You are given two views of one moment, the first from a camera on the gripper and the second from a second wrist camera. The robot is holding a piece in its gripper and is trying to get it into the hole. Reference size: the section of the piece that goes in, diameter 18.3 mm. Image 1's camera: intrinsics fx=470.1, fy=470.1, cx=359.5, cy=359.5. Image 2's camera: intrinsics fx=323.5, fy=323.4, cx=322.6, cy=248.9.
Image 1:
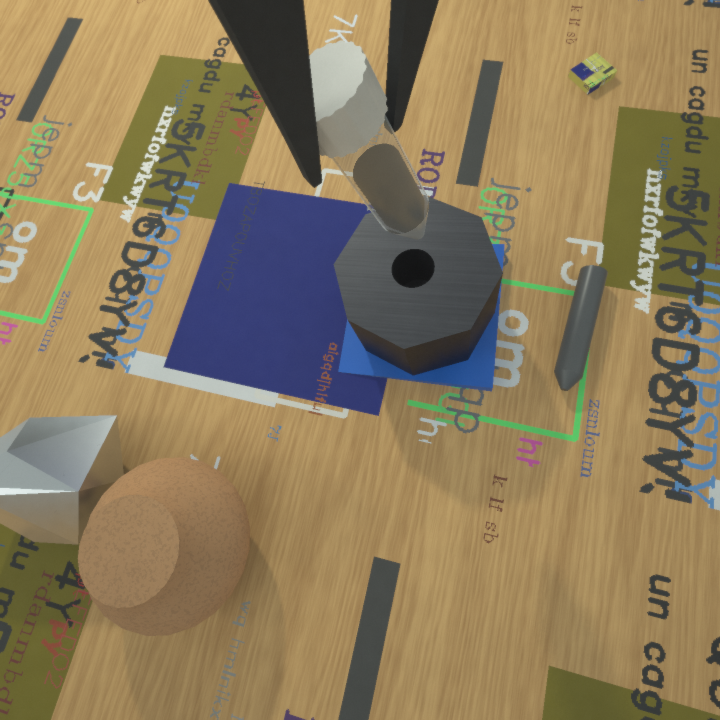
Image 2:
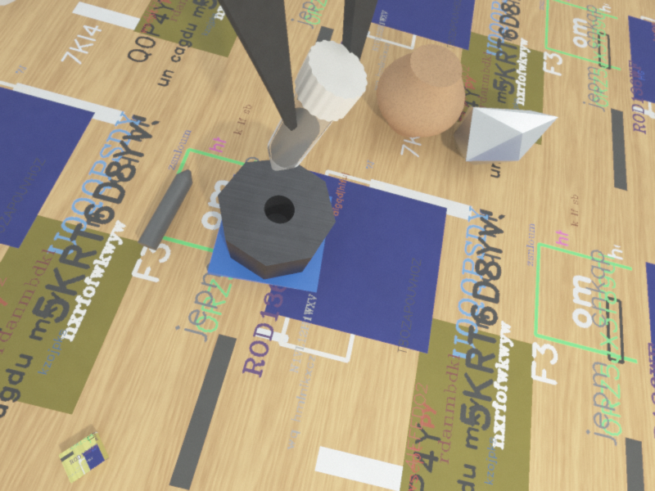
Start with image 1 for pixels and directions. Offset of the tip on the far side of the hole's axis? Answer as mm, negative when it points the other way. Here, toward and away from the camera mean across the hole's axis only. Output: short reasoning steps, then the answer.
Image 1: tip at [418, 233], hole at [412, 268]
Image 2: tip at [275, 166], hole at [279, 209]
Let g be the gap along the axis, d the offset away from image 1's camera, and s the offset to the right in image 1
s ≈ 4.5 mm
In image 1 it looks 11.8 mm out along the axis: 0.47 g + 0.88 d - 0.02 s = 11.8
In image 2 it looks 21.8 mm out along the axis: 0.39 g - 0.89 d - 0.22 s = 21.8
Solving: g = 40.2 mm, d = -8.0 mm
=> -8.0
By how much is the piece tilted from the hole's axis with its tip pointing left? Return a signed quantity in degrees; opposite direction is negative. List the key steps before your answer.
Tip at [418, 233]
50 mm back along its center line: [362, 144]
If it were straight, that would be at [404, 135]
The difference has a component of 43.5 px left
At about 3.66 px/mm, that's 43.5 / 3.66 = 11.9 mm
Its back end leans asin(11.9 / 50) = 14° that way, so its tip points right
=> -14
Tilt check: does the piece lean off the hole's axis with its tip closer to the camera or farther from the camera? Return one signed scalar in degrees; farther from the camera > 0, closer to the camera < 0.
-2
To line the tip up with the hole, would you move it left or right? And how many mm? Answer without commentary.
4.5 mm left
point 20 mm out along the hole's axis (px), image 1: [408, 245]
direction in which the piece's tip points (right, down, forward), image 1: [0.42, 0.27, 0.87]
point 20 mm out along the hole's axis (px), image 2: [282, 196]
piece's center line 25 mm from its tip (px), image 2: [291, 142]
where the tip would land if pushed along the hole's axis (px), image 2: [271, 198]
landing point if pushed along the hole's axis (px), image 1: [425, 281]
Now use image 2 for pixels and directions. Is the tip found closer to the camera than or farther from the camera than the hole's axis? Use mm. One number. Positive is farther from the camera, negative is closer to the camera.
6.8
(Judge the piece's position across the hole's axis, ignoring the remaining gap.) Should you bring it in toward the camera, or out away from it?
In toward the camera
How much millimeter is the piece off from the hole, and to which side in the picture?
6.1 mm to the left
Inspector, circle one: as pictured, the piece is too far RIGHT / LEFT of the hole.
Left
